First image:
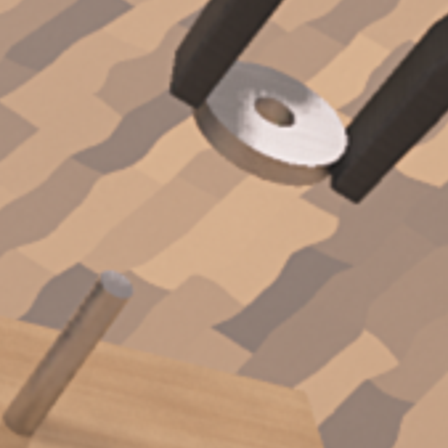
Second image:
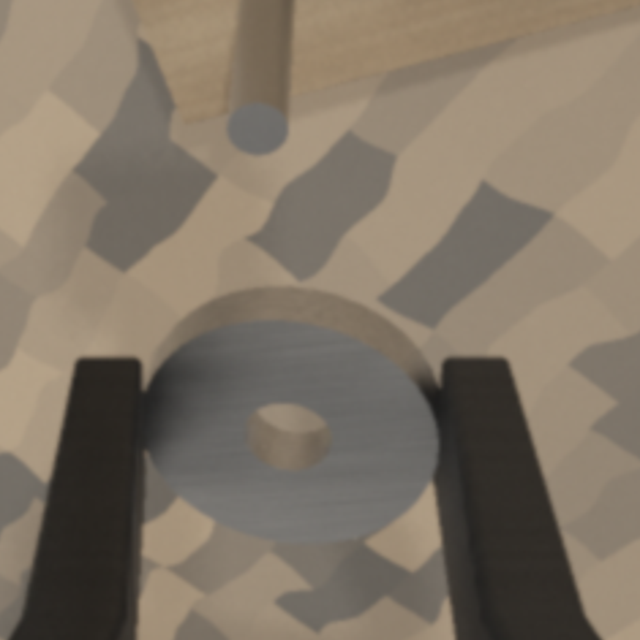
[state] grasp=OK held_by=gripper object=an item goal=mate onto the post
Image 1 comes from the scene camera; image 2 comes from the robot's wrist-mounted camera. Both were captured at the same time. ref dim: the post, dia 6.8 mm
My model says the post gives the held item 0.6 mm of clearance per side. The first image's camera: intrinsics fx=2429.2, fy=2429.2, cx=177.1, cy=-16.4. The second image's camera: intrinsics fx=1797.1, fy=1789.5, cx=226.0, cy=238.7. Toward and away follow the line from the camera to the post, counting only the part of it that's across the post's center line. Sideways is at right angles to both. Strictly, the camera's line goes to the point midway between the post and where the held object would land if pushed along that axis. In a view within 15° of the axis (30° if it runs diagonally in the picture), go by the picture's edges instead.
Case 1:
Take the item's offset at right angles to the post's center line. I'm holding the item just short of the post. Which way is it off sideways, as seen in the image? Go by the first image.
Right.

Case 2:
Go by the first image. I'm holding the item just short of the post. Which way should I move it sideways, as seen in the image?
Left.
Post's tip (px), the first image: x=116, y=284
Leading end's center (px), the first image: x=262, y=134
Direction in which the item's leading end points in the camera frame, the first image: [-0.40, 0.78, 0.49]
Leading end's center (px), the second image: x=295, y=400
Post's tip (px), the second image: x=257, y=129
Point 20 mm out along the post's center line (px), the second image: x=249, y=235
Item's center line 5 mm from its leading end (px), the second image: x=287, y=436
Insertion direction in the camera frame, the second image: [0.06, -0.58, 0.81]
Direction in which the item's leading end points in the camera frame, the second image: [0.16, -0.58, 0.80]
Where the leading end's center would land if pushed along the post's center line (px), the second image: x=304, y=145
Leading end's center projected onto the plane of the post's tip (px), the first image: x=141, y=303
